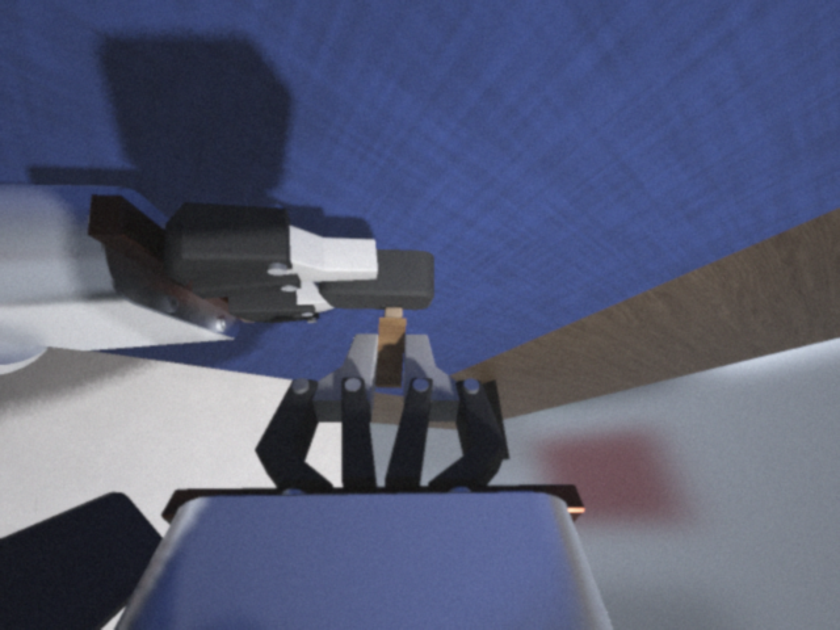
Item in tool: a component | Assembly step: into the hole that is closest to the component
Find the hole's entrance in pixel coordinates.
(391, 306)
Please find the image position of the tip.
(393, 309)
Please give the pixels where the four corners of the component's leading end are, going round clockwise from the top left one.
(384, 307), (402, 307), (402, 311), (384, 311)
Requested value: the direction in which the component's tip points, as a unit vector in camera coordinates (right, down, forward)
[0.01, -0.85, 0.53]
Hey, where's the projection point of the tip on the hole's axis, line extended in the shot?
(391, 308)
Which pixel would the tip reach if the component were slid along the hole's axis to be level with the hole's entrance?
(393, 307)
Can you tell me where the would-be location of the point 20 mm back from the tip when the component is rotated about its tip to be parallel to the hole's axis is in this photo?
(392, 360)
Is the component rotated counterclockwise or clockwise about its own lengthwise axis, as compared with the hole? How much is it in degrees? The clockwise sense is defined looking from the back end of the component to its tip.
Can't tell exactly from this view: somewhere between 6 deg clockwise and 29 deg counterclockwise. A closer look or another angle would help.
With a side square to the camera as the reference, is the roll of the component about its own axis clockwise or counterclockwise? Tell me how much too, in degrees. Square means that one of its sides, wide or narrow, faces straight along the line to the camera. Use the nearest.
Can't tell exactly from this view: somewhere between 21 deg clockwise and 14 deg counterclockwise. I'd look again from closer, or from another side.
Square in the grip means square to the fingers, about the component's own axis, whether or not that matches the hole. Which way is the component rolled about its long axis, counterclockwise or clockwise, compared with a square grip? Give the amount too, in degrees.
Hard to tell from this view: probably between 13 deg clockwise and 22 deg counterclockwise. A closer look or another angle would help.
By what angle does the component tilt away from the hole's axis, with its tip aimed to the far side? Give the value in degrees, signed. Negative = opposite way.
20
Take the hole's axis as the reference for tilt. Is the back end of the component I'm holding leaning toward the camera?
Yes.
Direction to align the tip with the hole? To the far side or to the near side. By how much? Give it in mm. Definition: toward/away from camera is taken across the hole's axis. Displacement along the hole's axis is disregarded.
Hard to tell from this view: somewhere between 5 mm to the near side and 5 mm to the far side. I'd look again from closer, or from another side.
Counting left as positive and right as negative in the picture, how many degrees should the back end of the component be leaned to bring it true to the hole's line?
-2°
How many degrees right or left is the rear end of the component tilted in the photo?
2° left.
